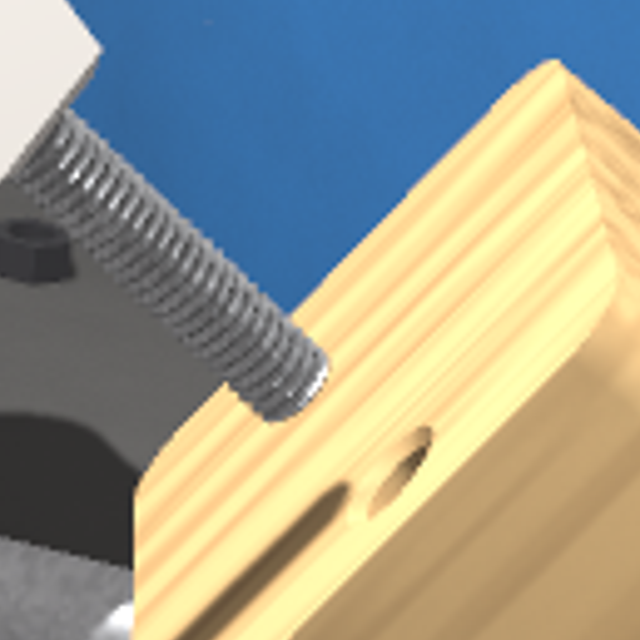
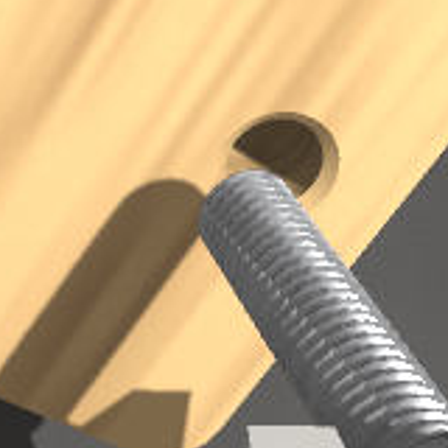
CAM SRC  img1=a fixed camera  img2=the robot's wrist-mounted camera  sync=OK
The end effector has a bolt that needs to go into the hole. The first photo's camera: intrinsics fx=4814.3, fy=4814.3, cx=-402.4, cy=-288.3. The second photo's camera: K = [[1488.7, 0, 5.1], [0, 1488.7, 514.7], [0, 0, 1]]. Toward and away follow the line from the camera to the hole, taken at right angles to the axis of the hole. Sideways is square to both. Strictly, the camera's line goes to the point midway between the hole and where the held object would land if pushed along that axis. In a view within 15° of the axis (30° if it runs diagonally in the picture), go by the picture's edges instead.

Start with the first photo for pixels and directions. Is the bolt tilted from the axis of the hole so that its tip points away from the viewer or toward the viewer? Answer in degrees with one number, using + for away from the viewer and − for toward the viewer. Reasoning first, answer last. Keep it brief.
If it were straight, the bolt would be seen about 75° from end-on
It's seen about 65° from end-on
Its tail end leans 75 - 65 = 10° toward the viewer, so its tip points away from the viewer
Answer: 10

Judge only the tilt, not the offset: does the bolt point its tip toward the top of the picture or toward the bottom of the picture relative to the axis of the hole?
Down

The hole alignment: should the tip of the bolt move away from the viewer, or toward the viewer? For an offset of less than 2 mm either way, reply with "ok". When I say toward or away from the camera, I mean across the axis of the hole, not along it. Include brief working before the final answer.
The first photo: tip at [296, 389], hole at [389, 475]
The second photo: tip at [243, 212], hole at [276, 170]
Let g be the gap along the axis, d the offset away from the first photo's camera, and s the offset downward in the first photo
s ≈ -0.5 mm
In the first photo it looks 10.3 mm out along the axis: 0.96 g + 0.29 d = 10.3
In the second photo it looks -3.4 mm across the axis (right is positive): -0.8 d - 0.59 s = -3.4
Solving: g = 9.3 mm, d = 4.6 mm
Answer: Toward
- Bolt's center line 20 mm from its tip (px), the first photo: [135, 234]
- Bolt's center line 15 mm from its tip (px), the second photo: [312, 314]
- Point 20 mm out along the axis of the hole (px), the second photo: [321, 302]
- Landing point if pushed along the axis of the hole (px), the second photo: [226, 154]
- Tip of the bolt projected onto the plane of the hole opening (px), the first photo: [381, 460]
